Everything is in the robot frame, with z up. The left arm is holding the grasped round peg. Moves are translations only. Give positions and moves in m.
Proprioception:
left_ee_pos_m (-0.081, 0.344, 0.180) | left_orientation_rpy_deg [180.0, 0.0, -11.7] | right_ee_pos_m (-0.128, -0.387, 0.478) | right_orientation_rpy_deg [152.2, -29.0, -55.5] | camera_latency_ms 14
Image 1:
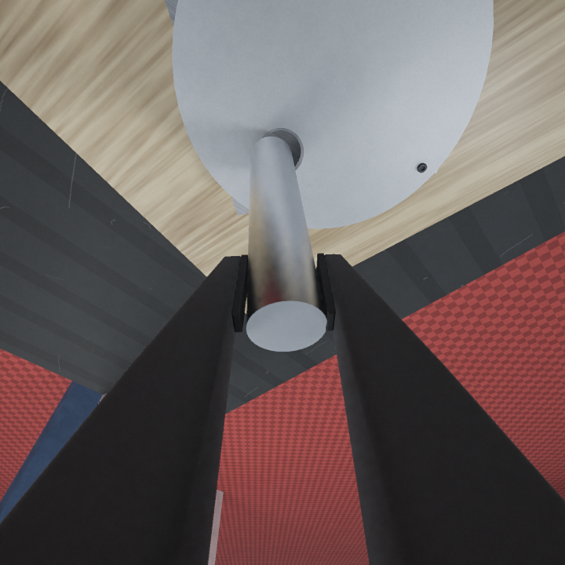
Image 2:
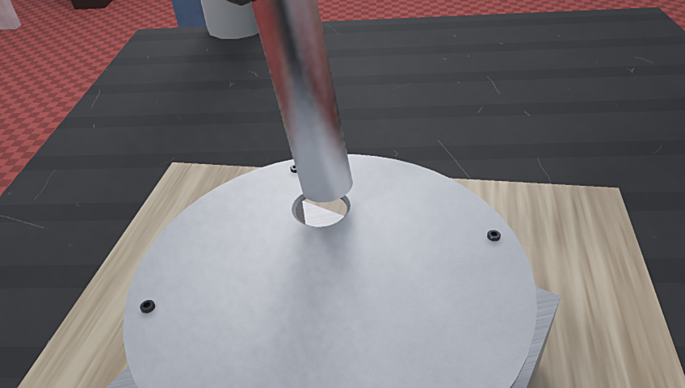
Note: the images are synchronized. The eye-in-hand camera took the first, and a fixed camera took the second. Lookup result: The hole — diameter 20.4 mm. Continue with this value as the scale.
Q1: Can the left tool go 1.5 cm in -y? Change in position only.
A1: (0.000, -0.015, 0.000)
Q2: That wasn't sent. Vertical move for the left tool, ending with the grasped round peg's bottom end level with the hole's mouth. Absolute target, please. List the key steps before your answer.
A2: Now at (-0.081, 0.344, 0.180)
Move by (0.000, 0.000, -0.007)
x: -0.081 + 0.000 = -0.081
y: 0.344 + 0.000 = 0.344
z: 0.180 - 0.007 = 0.173
So: (-0.081, 0.344, 0.173)
